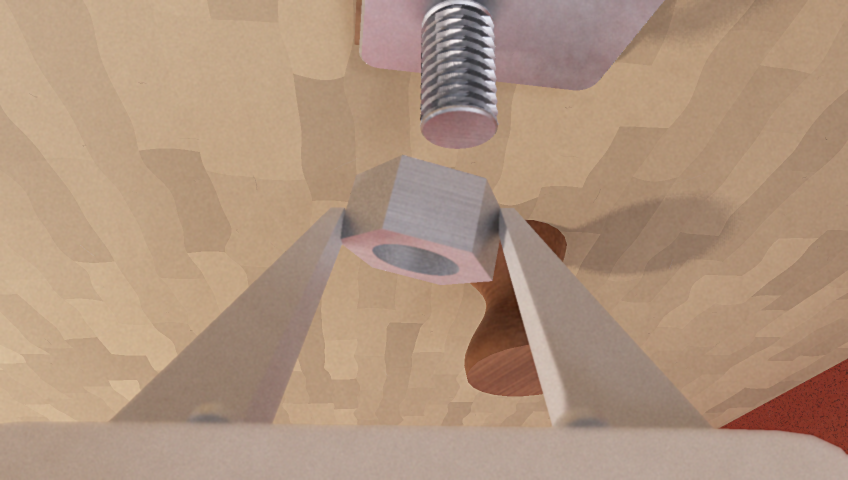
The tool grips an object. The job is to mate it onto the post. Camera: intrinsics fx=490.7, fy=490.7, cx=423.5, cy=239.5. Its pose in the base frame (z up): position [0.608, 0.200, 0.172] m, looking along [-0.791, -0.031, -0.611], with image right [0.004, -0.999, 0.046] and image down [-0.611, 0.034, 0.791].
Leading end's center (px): (431, 194)
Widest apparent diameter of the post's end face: 73 px
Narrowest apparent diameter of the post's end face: 38 px
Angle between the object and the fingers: 47°
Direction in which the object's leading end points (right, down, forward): [0.22, -0.92, 0.32]
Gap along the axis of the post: 20.1 mm
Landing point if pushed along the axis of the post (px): (431, 133)

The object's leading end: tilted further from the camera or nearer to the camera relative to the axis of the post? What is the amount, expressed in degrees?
Further, 1°

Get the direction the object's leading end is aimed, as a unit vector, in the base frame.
[0.31, -0.26, -0.91]

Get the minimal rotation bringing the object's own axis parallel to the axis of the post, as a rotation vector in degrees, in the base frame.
[11, -1, 4]

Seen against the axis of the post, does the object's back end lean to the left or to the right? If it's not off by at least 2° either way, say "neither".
Left

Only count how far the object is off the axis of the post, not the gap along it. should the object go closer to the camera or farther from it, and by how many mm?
closer to the camera, 1.1 mm

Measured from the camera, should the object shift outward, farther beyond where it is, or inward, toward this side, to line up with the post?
Inward

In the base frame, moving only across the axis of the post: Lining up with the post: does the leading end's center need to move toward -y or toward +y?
-y
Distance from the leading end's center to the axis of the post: 8.2 mm
